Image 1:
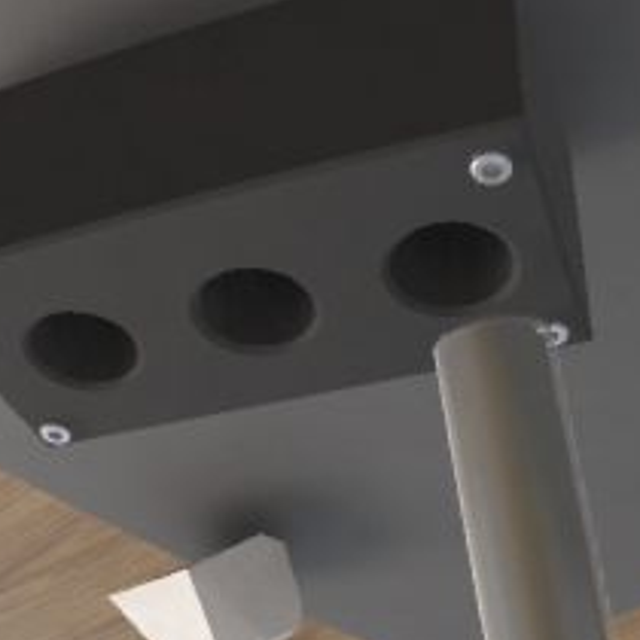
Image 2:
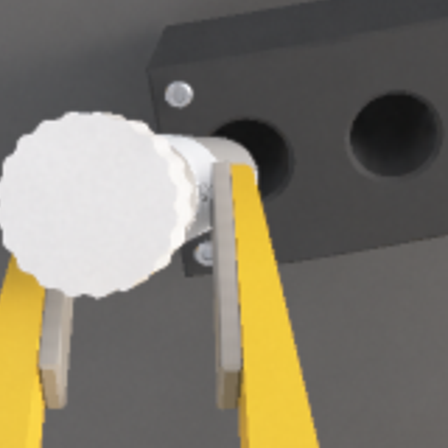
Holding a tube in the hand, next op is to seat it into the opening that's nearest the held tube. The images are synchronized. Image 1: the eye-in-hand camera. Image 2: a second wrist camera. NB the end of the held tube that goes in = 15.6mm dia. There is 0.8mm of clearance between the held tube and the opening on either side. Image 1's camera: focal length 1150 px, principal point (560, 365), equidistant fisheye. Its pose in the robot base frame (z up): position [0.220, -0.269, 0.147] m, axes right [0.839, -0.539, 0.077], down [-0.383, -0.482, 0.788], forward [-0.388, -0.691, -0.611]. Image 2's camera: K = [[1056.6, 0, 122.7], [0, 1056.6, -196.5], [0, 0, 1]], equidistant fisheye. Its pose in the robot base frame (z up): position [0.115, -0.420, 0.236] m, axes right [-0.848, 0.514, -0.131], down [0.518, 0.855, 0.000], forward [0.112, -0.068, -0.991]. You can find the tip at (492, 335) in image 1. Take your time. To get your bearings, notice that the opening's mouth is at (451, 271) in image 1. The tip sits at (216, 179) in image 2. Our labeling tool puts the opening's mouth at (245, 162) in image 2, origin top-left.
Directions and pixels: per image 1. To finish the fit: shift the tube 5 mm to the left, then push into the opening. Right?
No. Swing the tube's rear end 8° to the left and 18° nearer to the camera, pivoting on its tip. Then make that move, and guide it straight in.
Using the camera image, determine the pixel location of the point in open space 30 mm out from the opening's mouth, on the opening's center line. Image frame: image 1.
(456, 457)
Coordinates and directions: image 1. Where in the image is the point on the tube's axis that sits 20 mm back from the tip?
(520, 483)
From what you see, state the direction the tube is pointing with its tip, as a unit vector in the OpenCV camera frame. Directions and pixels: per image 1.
[-0.19, -0.93, 0.33]
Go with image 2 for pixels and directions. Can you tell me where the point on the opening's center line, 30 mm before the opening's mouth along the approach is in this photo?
(241, 221)
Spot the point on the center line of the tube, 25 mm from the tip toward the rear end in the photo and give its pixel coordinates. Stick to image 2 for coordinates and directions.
(192, 184)
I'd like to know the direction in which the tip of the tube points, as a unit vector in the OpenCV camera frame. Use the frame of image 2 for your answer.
[0.23, 0.31, 0.92]
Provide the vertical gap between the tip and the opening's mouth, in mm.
11
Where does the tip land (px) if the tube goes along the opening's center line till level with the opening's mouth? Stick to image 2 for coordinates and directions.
(218, 159)
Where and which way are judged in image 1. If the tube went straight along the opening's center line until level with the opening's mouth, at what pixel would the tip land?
(488, 271)
